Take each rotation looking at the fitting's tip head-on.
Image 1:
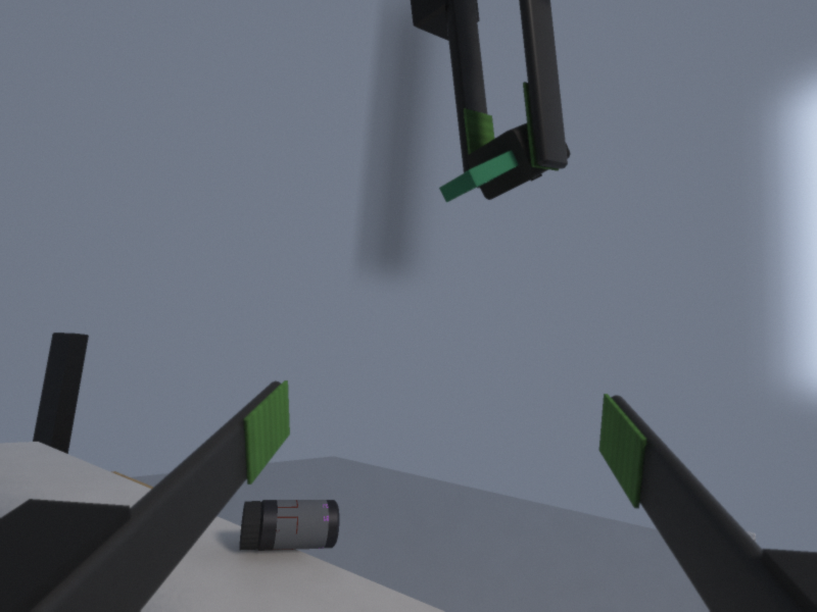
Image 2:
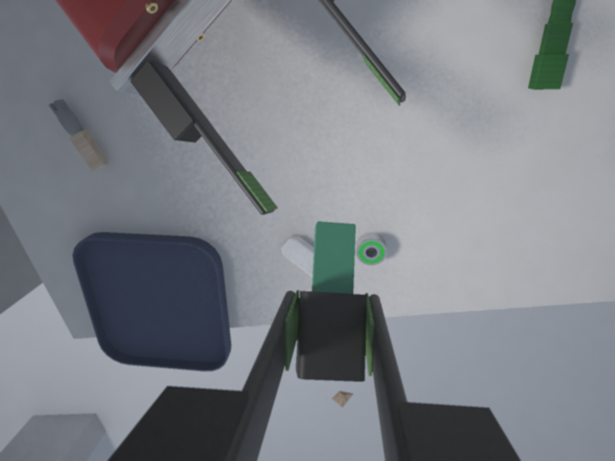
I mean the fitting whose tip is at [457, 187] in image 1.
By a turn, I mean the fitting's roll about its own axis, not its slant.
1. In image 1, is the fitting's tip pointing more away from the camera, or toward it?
toward
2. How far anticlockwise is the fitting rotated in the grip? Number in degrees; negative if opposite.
10
